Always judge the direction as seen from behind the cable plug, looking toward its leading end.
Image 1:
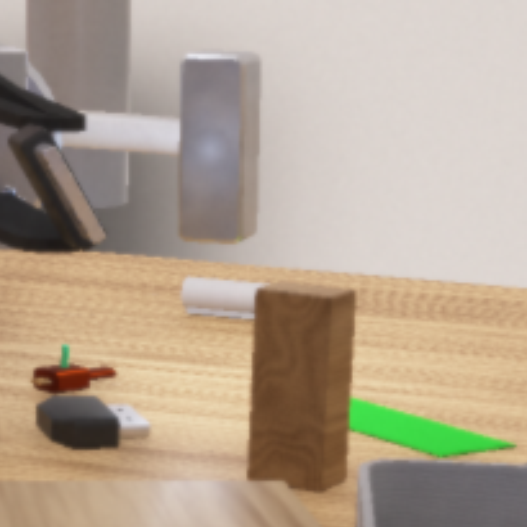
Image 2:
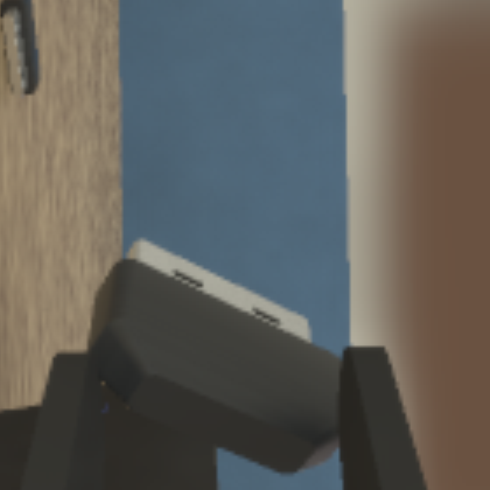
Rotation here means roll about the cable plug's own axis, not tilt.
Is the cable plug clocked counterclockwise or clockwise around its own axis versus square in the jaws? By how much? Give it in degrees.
32° clockwise
